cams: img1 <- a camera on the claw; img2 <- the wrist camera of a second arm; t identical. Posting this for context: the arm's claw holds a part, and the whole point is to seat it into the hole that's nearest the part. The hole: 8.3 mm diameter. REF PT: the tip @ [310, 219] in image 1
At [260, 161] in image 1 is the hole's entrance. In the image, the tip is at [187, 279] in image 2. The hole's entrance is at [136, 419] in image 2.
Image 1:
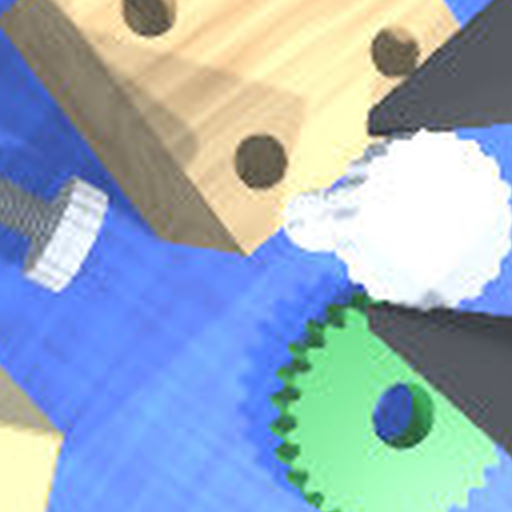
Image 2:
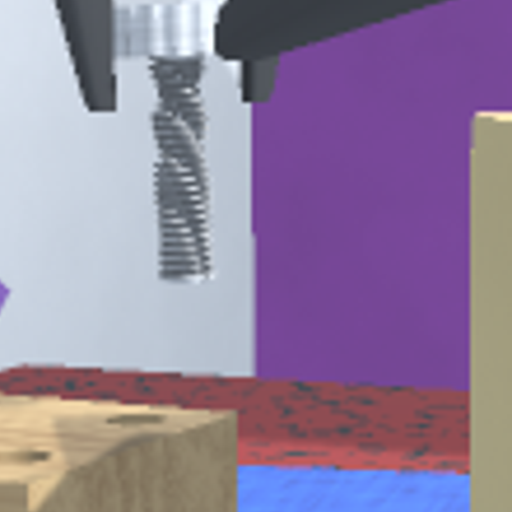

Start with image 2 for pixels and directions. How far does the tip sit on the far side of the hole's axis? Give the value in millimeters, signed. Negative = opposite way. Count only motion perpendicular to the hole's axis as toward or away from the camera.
3.4
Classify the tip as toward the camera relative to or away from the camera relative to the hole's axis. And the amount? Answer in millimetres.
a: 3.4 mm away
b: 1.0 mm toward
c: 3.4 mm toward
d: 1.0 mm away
a
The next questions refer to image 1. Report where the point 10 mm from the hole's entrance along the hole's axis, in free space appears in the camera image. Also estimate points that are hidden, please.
[284, 160]
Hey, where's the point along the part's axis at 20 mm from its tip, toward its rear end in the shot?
[373, 219]
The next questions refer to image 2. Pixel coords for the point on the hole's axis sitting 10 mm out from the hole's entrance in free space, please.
[134, 345]
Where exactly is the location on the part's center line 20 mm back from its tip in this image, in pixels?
[179, 129]
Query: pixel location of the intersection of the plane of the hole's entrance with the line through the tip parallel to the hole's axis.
[190, 413]
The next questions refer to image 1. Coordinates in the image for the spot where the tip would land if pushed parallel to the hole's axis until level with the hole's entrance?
[264, 216]
